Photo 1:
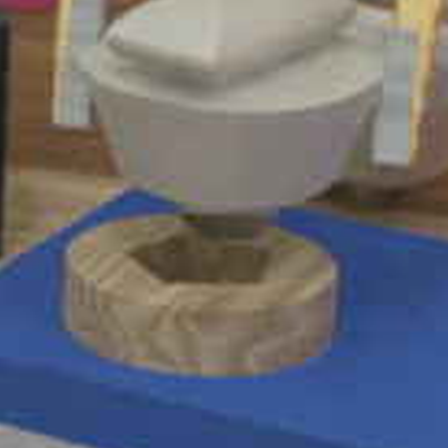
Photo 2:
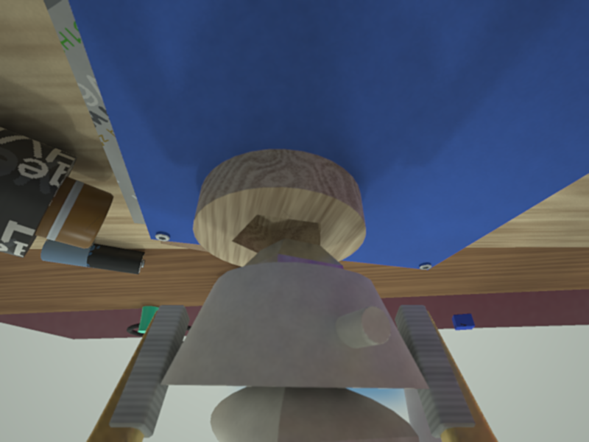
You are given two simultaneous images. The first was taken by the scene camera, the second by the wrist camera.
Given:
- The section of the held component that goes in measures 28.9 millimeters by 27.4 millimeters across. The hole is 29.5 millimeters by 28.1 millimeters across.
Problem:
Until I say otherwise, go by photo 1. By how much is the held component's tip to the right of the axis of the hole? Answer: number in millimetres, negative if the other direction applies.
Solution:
4
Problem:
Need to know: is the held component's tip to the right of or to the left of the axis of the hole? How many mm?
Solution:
right, 4 mm
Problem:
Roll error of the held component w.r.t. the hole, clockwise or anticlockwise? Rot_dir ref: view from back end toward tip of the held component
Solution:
clockwise
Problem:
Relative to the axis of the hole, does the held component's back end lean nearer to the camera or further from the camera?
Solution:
nearer
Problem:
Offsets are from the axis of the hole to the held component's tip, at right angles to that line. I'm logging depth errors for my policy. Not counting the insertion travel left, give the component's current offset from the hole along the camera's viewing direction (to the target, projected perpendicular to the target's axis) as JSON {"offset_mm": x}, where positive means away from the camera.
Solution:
{"offset_mm": 4}
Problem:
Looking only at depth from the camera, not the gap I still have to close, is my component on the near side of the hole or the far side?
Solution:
It's on the far side.
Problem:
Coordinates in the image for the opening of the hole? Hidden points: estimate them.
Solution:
(201, 260)
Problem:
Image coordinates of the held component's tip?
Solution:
(226, 225)
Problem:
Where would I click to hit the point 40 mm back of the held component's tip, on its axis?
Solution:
(234, 28)
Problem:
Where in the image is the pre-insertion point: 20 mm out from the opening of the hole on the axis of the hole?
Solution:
(207, 161)
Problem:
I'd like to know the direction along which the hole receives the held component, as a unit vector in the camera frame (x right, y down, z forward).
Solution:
[-0.05, 0.98, 0.19]
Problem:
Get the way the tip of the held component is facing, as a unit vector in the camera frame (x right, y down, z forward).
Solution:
[-0.03, 0.97, 0.22]
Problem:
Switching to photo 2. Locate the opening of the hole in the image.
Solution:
(280, 239)
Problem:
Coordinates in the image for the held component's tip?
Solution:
(292, 251)
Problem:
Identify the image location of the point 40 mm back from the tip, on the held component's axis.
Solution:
(289, 420)
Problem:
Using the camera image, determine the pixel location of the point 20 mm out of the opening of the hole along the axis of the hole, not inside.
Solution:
(278, 303)
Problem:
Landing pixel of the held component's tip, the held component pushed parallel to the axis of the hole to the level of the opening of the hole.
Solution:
(292, 233)
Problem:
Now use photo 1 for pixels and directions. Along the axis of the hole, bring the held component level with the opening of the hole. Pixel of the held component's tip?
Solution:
(224, 255)
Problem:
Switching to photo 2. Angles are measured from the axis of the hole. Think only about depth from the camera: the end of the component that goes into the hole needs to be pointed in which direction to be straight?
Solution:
Away from the camera
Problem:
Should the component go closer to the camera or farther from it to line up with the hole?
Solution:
Farther
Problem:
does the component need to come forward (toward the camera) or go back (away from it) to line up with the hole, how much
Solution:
back, 4 mm
